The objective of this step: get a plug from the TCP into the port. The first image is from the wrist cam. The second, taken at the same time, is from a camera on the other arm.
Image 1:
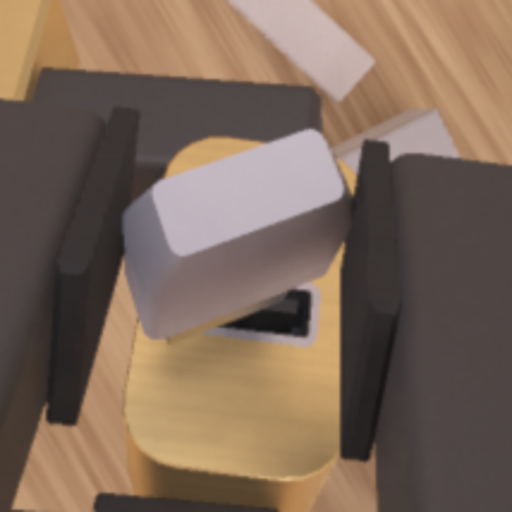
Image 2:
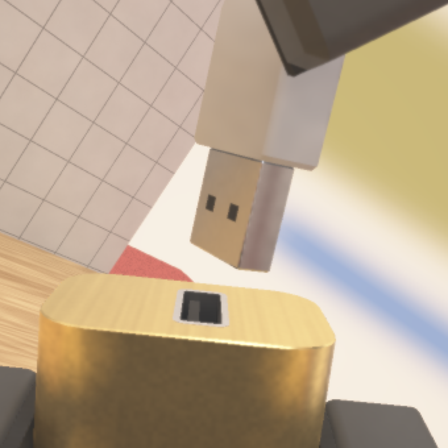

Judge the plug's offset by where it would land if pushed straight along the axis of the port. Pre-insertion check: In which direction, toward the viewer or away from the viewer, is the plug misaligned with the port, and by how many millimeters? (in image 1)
Toward the viewer, 2.4 mm

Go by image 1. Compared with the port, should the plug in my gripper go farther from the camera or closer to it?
It should go farther from the camera.

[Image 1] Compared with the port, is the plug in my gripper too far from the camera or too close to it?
It's too close to the camera.

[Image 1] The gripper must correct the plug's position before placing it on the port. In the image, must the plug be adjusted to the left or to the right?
To the right

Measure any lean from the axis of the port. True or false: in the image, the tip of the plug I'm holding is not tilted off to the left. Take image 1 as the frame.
False

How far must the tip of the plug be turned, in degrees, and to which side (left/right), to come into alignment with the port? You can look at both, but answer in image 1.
2 degrees, right

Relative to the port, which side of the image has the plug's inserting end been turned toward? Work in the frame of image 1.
Left

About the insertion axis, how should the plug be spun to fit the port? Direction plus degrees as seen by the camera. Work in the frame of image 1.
CW 28°

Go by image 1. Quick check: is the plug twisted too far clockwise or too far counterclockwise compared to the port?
counterclockwise

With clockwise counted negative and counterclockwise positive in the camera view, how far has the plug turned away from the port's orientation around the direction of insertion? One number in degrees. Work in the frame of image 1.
+28°

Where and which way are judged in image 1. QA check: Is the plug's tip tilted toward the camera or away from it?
The tip is tilted 6° away from the camera.

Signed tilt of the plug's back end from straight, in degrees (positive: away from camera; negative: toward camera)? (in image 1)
-6°

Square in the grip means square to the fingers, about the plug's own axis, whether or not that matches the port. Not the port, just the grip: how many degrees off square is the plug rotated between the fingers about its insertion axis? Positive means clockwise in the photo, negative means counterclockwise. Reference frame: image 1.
-28°

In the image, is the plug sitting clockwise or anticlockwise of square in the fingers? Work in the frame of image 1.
anticlockwise
